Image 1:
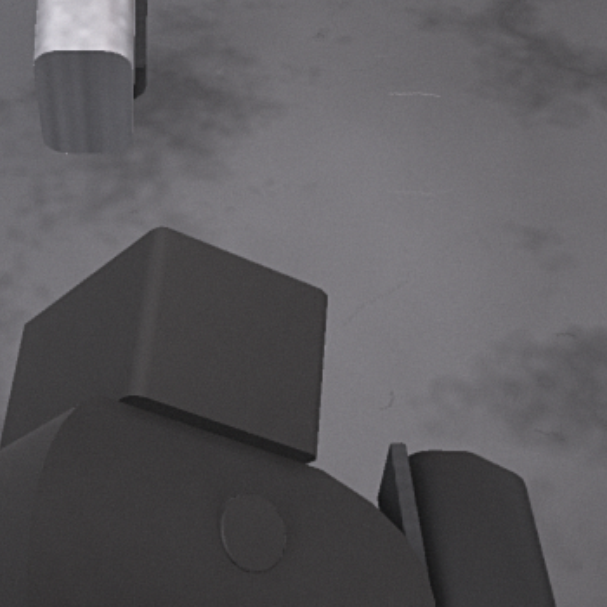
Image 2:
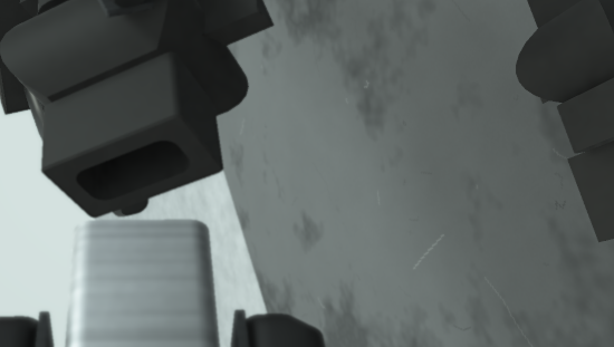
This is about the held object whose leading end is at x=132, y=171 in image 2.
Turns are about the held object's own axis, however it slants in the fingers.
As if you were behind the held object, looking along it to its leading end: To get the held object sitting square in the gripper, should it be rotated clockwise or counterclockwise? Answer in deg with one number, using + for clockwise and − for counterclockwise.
-29

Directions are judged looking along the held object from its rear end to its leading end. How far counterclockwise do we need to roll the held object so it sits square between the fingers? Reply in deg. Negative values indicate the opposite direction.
29

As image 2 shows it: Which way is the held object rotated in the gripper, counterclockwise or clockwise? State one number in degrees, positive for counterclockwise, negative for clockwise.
29
